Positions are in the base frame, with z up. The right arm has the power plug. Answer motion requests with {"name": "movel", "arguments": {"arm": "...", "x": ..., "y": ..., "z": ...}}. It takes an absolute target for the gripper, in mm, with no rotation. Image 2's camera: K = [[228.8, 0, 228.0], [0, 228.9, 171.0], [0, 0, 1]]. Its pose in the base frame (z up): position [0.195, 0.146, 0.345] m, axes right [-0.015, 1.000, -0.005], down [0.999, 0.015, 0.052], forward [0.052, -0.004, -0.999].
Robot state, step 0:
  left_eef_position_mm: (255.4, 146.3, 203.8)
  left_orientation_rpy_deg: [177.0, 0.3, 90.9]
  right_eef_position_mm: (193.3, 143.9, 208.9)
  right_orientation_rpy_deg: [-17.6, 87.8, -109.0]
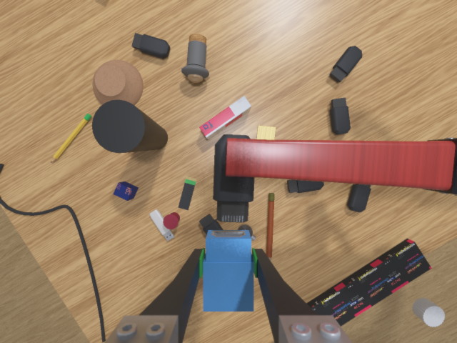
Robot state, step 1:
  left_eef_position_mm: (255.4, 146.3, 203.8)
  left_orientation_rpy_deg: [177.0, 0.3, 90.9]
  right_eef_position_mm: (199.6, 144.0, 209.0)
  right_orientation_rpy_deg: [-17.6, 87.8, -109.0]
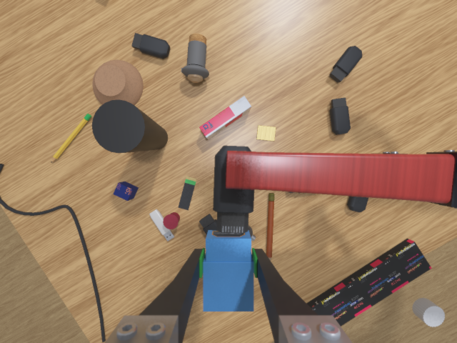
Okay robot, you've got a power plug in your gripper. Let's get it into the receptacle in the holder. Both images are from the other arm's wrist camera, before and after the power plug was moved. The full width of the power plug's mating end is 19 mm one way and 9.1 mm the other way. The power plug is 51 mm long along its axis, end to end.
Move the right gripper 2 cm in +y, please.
{"name": "movel", "arguments": {"arm": "right", "x": 199.6, "y": 164.0, "z": 209.0}}
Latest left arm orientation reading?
[177.0, 0.3, 90.9]
